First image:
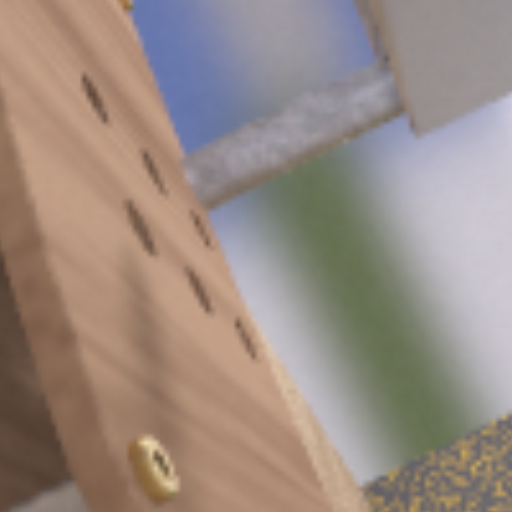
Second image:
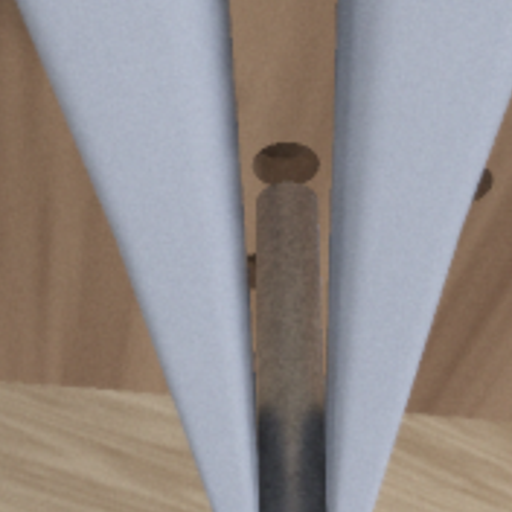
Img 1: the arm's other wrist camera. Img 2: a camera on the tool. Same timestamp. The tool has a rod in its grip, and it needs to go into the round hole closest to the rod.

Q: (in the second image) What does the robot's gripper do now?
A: Move the rod 4.7 mm to the far side. Then guide it straight in.
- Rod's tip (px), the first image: (193, 185)
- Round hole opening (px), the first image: (140, 228)
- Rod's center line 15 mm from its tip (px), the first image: (306, 128)
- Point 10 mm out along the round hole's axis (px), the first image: (211, 191)
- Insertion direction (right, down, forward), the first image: [-0.89, 0.44, -0.07]
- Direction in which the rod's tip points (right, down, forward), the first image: [-0.89, 0.44, -0.07]
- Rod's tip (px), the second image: (286, 203)
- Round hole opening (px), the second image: (285, 165)
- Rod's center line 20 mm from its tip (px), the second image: (289, 357)
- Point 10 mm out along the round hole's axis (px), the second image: (287, 236)
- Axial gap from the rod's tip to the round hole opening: 9.0 mm
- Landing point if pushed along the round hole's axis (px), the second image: (285, 138)
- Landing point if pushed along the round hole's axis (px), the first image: (128, 219)
